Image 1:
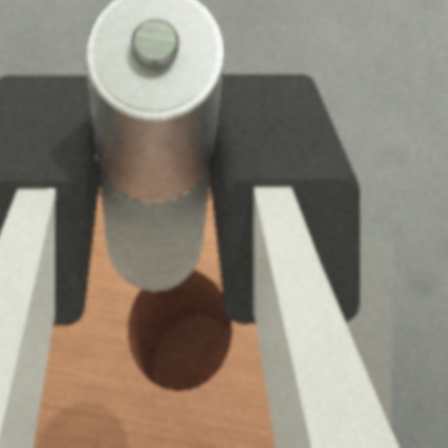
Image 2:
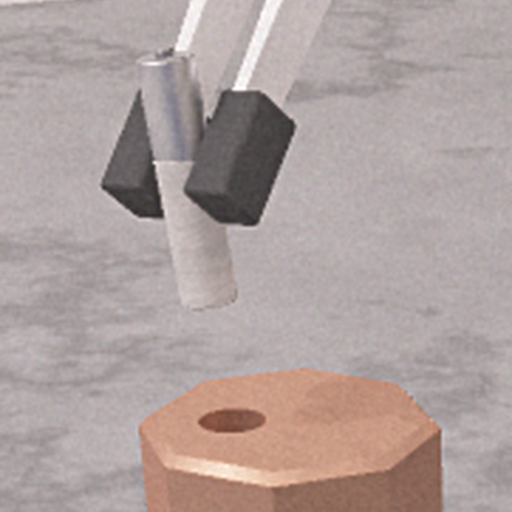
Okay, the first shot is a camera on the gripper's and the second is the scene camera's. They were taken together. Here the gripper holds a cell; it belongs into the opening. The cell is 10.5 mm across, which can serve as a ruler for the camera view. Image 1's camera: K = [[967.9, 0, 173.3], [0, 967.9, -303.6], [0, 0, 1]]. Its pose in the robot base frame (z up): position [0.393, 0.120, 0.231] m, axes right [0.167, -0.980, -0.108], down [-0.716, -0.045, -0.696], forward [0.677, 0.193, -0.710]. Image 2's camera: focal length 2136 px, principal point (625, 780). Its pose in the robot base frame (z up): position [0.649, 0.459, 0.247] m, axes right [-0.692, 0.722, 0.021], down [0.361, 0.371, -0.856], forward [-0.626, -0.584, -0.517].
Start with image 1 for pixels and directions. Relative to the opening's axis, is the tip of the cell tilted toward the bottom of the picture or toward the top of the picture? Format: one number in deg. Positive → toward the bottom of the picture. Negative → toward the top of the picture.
1

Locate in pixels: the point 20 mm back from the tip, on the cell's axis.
(154, 166)

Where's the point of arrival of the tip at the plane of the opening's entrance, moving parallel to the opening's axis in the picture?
(178, 295)

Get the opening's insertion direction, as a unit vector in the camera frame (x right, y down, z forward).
[0.11, 0.70, 0.71]

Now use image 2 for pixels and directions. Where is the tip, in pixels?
(210, 301)

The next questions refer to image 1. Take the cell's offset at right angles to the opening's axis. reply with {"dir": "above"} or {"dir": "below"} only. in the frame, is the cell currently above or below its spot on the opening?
{"dir": "above"}

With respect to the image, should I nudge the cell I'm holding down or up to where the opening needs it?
down

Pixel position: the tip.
(154, 236)

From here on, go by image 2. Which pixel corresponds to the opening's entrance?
(232, 420)

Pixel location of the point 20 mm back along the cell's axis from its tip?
(190, 193)

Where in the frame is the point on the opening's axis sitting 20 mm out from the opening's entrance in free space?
(224, 320)

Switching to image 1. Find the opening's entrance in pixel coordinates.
(179, 327)

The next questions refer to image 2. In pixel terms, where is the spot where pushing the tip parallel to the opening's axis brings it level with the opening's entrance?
(220, 426)

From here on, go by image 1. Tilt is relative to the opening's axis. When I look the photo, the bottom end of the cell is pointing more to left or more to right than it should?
left

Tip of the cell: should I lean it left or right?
Right.

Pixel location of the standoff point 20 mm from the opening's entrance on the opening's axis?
(160, 283)

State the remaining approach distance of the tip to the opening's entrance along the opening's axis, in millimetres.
24.5 mm
